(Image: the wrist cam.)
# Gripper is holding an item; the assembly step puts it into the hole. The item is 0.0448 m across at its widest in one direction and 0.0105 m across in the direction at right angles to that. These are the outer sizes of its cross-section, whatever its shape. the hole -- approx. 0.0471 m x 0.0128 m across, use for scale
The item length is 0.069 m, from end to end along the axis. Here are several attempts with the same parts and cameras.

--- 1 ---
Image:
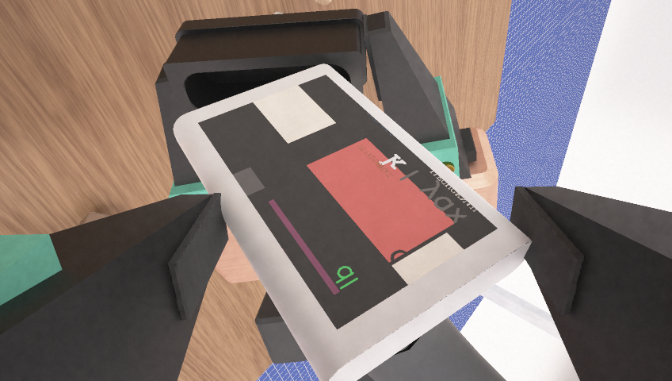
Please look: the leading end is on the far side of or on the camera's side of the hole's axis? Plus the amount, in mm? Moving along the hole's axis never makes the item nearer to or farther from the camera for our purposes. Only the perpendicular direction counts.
camera's side, 3.5 mm

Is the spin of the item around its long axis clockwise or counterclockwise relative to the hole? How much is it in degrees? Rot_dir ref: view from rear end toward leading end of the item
clockwise, 2°
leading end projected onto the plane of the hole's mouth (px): (266, 78)

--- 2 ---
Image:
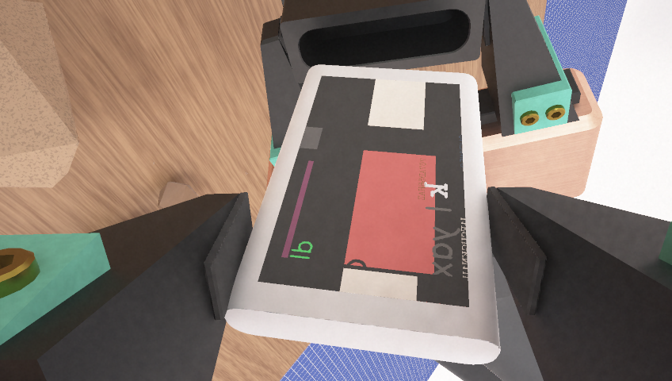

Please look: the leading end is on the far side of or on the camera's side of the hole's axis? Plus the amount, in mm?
far side, 4.4 mm

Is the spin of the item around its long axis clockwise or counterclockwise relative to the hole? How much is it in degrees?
clockwise, 7°
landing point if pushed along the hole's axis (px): (386, 55)

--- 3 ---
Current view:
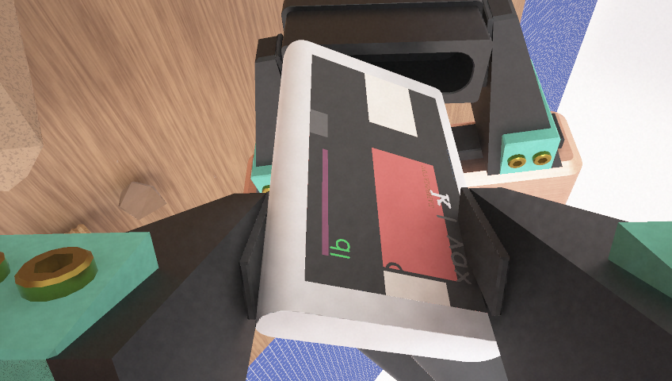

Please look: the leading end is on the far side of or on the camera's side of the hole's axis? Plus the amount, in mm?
camera's side, 1.7 mm

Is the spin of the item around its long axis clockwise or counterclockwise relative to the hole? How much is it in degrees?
clockwise, 25°
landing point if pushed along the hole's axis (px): (365, 72)

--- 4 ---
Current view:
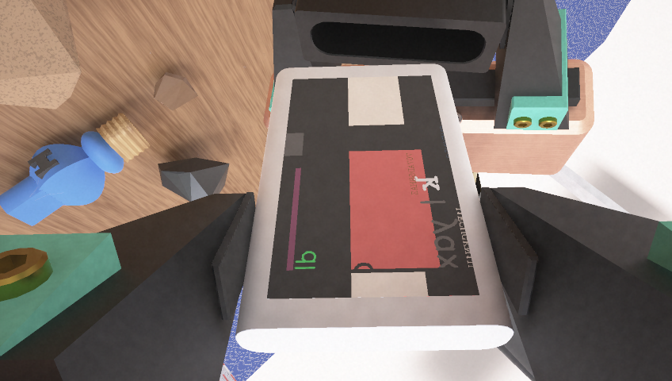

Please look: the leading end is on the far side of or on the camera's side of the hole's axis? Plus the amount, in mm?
far side, 0.1 mm

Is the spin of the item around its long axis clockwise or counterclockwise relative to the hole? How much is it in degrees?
0°
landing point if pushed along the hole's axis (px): (366, 41)

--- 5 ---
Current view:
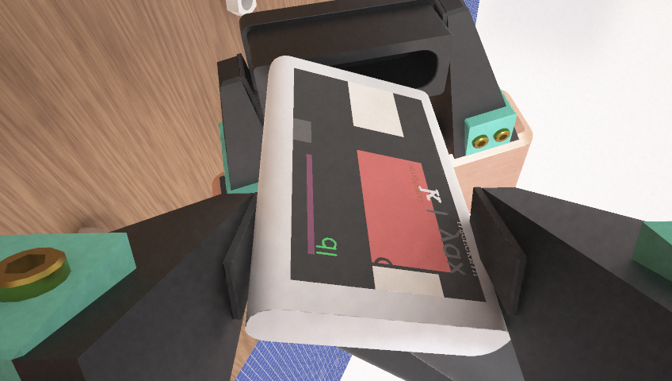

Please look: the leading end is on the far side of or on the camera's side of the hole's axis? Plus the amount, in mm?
camera's side, 1.6 mm

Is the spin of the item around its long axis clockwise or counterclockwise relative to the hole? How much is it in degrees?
clockwise, 21°
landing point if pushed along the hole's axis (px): (348, 80)

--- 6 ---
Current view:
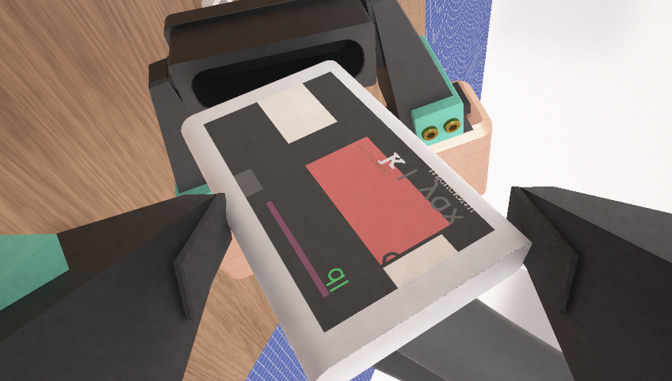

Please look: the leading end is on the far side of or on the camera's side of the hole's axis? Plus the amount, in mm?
far side, 0.9 mm

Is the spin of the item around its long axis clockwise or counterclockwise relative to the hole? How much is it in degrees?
clockwise, 1°
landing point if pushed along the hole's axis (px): (262, 82)

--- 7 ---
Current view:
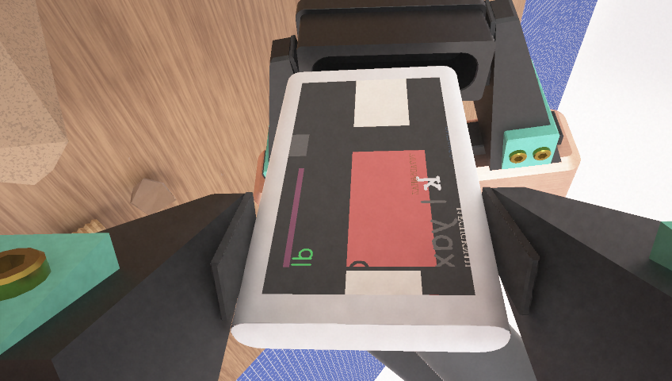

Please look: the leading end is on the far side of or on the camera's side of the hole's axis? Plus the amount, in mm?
camera's side, 4.7 mm

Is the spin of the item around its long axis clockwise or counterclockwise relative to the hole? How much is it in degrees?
counterclockwise, 3°
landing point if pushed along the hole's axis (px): (369, 64)

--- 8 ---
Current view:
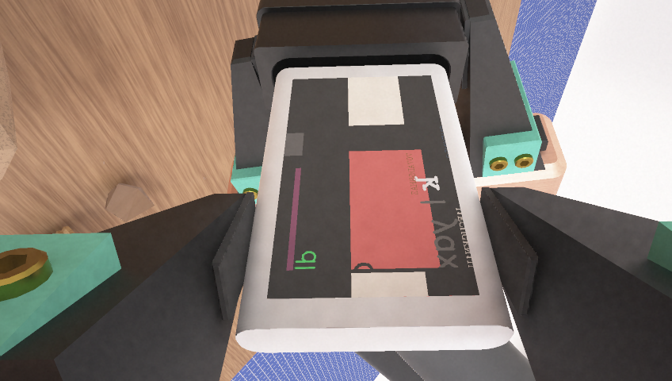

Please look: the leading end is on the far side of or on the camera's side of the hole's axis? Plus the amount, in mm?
0.0 mm

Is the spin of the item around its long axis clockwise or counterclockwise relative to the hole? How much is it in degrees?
0°
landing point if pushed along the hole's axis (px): (360, 78)
